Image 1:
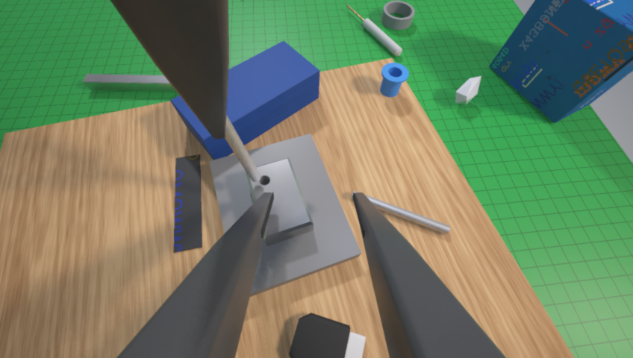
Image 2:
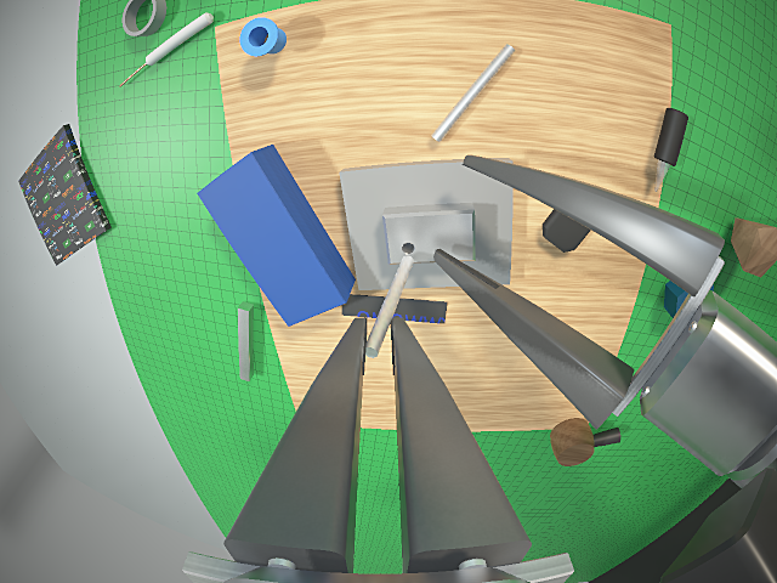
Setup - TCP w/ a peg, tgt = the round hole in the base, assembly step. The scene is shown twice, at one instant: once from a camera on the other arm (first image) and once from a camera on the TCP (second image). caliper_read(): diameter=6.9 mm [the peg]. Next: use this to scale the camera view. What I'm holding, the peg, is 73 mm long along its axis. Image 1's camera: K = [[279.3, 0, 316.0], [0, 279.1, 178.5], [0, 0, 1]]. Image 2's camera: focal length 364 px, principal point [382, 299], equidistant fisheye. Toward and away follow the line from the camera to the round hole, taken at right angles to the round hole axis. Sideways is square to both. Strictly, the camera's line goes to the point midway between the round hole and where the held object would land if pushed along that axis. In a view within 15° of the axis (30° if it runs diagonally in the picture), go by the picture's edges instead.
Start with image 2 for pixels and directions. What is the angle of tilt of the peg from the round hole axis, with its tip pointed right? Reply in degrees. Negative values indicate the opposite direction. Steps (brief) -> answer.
Tip at [408, 260]
50 mm back along its center line: [384, 317]
If it were straight, that would be at [401, 306]
The difference has a component of 14.5 px left
At about 2.13 px/mm, that's 14.5 / 2.13 = 6.8 mm
Its back end leans asin(6.8 / 50) = 8° that way, so its tip points right
Answer: 8

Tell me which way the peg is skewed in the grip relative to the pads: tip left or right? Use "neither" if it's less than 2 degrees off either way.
right

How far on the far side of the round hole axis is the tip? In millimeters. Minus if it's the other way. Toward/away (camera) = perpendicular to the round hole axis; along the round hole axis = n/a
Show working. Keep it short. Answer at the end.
Image 2: tip at [408, 260], round hole at [408, 248]
Image 1: tip at [256, 177], round hole at [264, 180]
Let g be the gap along the axis, d the offset away from image 2's camera, and s the offset to the right in image 2
s ≈ 0.8 mm
In image 2 it looks 6.9 mm out along the axis: 0.4 g + 0.92 d = 6.9
In image 1 it looks -4.9 mm across the axis (right is positive): -0.97 d - 0.23 s = -4.9
Solving: g = 6.1 mm, d = 4.9 mm
Answer: 4.9

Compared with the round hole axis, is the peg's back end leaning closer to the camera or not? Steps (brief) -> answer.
Tip at [408, 260]
50 mm back along its center line: [384, 317]
If it were straight, that would be at [401, 306]
The difference has a component of 14.4 px farther from the camera
At about 1.77 px/mm, that's 14.4 / 1.77 = 8.1 mm
Its back end leans asin(8.1 / 50) = 9° that way, so its tip points closer to the camera
Answer: no
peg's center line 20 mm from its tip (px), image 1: [245, 159]
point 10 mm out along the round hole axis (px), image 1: [262, 173]
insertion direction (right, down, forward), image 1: [-0.02, 0.46, 0.89]
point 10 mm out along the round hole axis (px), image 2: [407, 255]
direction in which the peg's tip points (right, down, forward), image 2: [0.27, -0.62, 0.73]
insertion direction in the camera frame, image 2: [0.12, -0.52, 0.85]
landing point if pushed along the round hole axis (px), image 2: [408, 256]
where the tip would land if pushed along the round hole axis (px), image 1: [257, 182]
